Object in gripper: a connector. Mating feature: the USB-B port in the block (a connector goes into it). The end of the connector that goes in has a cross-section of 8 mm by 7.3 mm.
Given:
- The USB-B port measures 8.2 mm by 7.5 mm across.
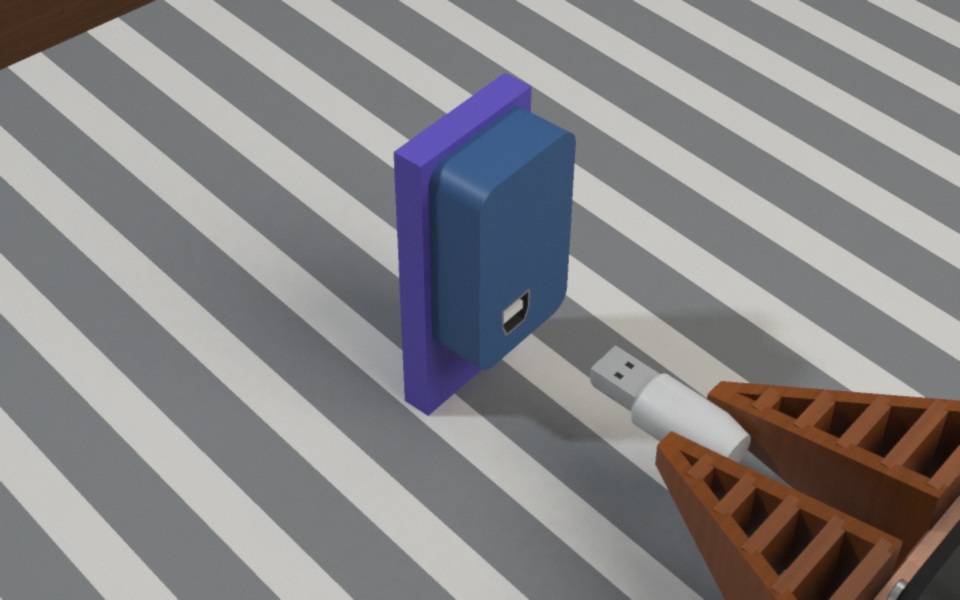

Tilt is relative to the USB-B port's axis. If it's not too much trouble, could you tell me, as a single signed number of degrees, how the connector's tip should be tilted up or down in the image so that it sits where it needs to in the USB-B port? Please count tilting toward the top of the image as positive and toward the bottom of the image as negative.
-2°
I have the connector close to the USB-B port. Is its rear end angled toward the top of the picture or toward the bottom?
Bottom
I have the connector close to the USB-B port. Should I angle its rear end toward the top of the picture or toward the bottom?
Top
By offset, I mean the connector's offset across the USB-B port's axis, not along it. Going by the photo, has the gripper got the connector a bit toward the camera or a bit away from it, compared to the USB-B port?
A bit away from the camera, 1 mm.
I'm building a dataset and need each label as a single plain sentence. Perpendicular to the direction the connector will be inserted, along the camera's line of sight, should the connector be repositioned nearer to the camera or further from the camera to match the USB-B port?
It should be repositioned nearer to the camera.
